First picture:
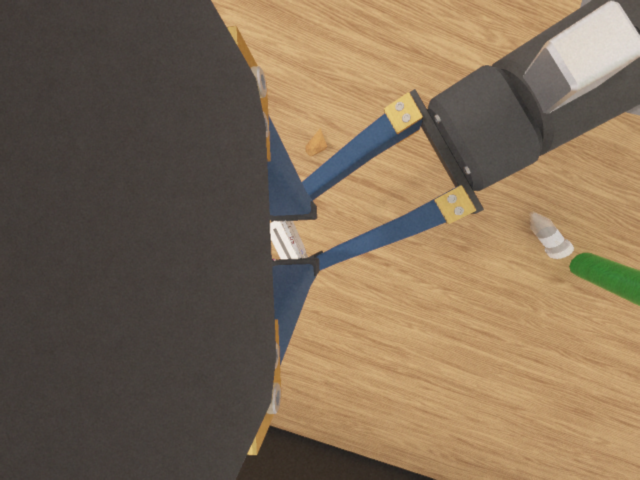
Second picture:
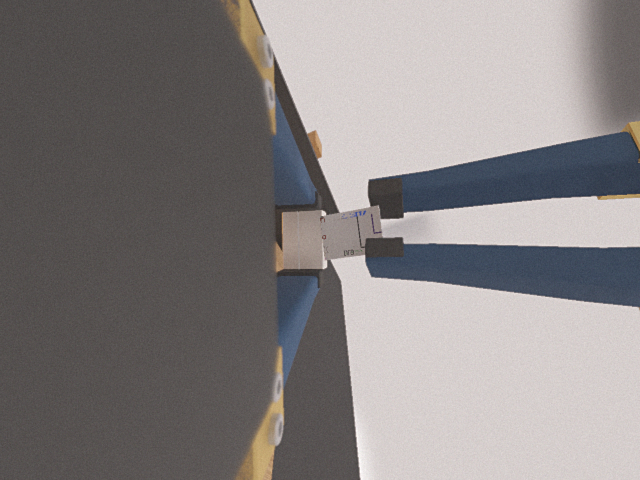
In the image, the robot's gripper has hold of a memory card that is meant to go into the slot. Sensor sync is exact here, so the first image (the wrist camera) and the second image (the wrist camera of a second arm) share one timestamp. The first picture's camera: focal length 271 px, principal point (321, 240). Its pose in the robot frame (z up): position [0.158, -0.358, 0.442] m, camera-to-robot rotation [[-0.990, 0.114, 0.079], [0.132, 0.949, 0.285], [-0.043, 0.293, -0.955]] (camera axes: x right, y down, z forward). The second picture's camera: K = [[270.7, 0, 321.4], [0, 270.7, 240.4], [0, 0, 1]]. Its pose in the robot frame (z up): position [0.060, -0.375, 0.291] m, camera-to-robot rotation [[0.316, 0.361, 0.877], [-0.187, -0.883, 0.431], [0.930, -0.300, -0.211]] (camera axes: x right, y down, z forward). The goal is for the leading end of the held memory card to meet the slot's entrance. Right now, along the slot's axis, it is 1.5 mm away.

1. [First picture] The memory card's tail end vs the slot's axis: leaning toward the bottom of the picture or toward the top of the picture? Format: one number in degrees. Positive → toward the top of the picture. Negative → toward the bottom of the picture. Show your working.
Leading end at (297, 235)
30 mm back along its center line: (292, 240)
If it were straight, that would be at (283, 238)
The difference has a component of 3.7 px toward the bottom of the picture
At about 1.7 px/mm, that's 3.7 / 1.7 = 2.2 mm
Its tail end leans asin(2.2 / 30) = 4° that way, so its leading end points toward the top of the picture
Final answer: -4
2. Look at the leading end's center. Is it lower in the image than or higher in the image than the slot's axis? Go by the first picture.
higher
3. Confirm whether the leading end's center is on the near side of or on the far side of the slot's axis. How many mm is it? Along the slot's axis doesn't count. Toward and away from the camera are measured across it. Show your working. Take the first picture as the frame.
The first picture: leading end at (297, 235), slot at (282, 243)
The second picture: leading end at (322, 238), slot at (324, 239)
Let g be the gap along the axis, d the offset away from the first picture's camera, and s the offset downward in the first picture
s ≈ -3.5 mm
In the first picture it looks -11.8 mm out along the axis: 0.35 g + 0.94 d + 0.02 s = -11.8
In the second picture it looks -1.0 mm out along the axis: 0.98 g + 0.18 d + 0.06 s = -1.0
Solving: g = 1.6 mm, d = -13.1 mm
Final answer: 13.1 mm to the near side
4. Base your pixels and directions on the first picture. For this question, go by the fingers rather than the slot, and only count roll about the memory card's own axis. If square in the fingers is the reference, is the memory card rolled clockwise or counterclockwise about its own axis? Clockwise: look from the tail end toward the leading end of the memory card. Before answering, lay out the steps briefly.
Across its leading end, its midline runs from (290, 219) to (304, 251)
Square in the fingers, that would run from (296, 218) to (298, 252)
So it's rolled about 21° counterclockwise
Final answer: counterclockwise
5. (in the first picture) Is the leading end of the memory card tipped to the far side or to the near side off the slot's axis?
far side
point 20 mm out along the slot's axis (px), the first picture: (271, 246)
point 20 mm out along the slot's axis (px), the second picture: (358, 238)
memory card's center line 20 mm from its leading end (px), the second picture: (358, 232)
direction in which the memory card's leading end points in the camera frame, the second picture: [-0.93, 0.15, 0.33]
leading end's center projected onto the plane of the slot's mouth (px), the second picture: (319, 238)
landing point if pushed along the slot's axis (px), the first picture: (298, 235)
